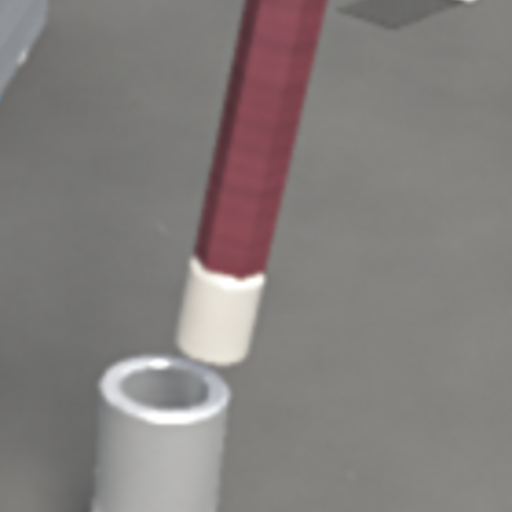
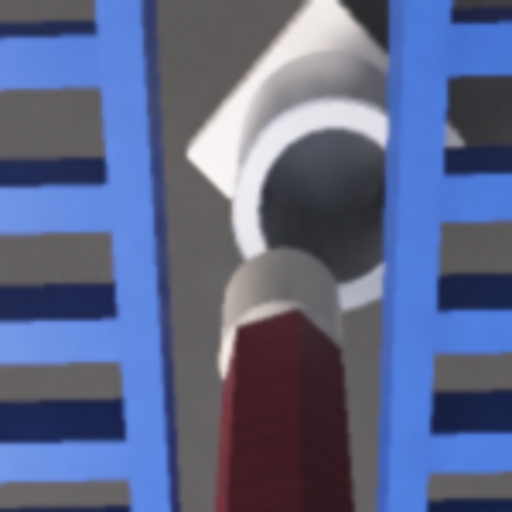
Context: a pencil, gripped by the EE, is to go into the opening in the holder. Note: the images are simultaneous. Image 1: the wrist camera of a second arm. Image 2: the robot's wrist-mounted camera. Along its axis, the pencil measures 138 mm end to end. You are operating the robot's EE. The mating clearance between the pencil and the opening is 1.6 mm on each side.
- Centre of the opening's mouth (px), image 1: (165,386)
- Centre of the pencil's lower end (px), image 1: (210,350)
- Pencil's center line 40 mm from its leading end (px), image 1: (268,82)
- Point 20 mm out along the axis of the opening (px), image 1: (175,261)
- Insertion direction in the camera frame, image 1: [-0.09, 0.78, 0.62]
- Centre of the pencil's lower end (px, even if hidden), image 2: (282,302)
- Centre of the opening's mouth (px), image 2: (333,210)
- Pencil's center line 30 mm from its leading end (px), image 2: (282,459)
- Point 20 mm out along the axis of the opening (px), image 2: (341,269)
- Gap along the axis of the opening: 8.8 mm
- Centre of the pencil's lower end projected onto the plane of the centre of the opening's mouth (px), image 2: (281,275)
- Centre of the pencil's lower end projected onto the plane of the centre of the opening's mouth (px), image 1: (204,404)
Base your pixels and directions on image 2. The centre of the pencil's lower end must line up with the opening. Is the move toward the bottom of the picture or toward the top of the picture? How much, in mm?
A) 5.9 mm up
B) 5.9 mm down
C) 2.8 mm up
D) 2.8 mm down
A
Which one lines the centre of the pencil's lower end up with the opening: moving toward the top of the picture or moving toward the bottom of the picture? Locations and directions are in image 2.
Up
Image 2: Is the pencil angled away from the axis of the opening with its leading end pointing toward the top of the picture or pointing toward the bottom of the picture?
Up
